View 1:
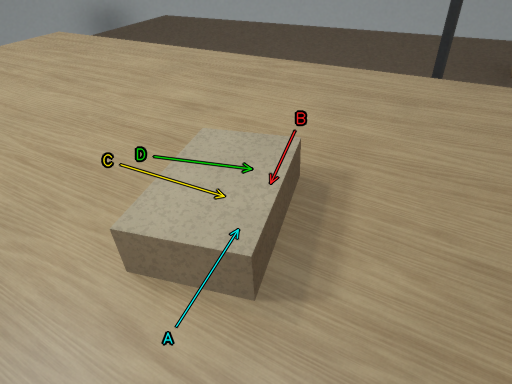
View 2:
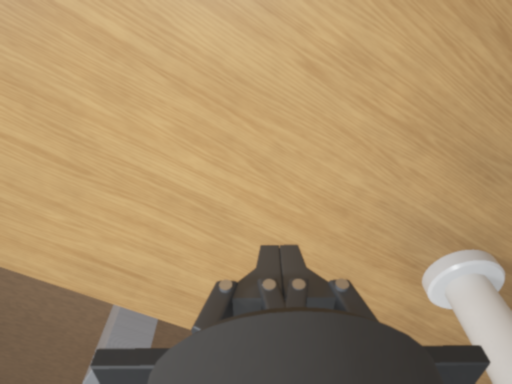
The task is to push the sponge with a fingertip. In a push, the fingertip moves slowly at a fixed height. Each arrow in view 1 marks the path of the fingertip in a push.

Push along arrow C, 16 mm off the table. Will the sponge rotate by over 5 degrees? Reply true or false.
false
